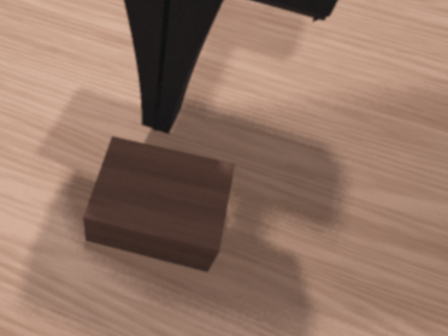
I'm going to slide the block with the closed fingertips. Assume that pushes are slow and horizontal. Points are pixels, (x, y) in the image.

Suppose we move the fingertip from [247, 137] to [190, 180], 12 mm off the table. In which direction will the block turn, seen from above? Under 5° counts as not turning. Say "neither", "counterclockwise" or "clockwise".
clockwise
